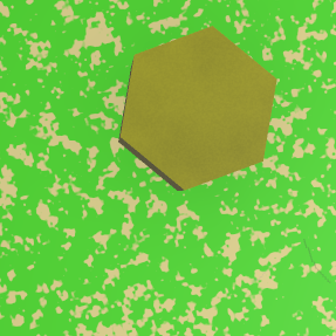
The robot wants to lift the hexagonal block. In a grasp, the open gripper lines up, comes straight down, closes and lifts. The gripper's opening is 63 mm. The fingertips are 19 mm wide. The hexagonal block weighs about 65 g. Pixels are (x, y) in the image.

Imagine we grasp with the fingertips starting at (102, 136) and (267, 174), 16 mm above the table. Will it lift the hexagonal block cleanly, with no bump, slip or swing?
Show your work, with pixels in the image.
Way in: clear.
The fingers overlap it by 15 mm from their tips.
Width at the pads: 51 mm
Once gripped, the pads press on it head-on.
Weight: about 65 g
Center of mass: (194, 111), 17 mm horizontally from the middle of where it's gripped
The pads can hold that.
Answer: Yes
